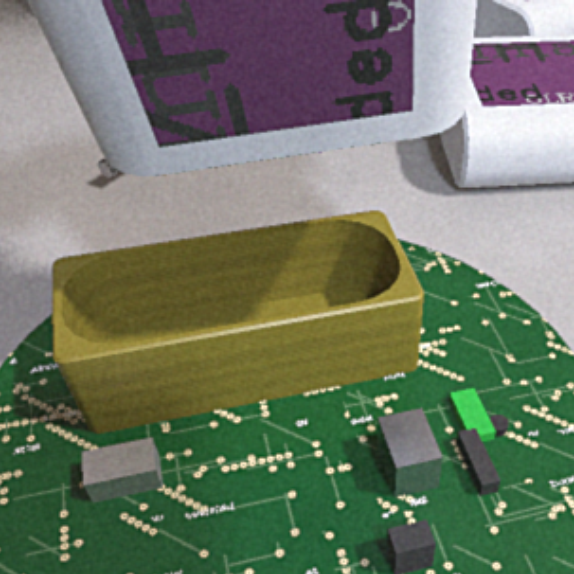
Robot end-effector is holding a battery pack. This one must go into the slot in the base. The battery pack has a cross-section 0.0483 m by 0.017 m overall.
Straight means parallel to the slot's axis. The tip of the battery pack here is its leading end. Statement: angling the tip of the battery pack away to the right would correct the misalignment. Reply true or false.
false
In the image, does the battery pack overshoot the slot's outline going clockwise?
Yes.
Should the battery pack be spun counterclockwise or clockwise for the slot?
Counterclockwise
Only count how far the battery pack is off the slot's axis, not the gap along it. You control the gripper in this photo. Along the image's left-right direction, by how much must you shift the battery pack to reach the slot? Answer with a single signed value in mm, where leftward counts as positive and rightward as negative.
+10.3 mm
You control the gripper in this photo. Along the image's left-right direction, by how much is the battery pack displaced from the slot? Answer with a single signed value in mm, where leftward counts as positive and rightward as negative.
-10.3 mm
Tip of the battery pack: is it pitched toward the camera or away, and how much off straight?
Away, 12°
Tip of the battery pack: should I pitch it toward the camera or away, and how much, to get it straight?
Toward, 12°
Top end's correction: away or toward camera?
away
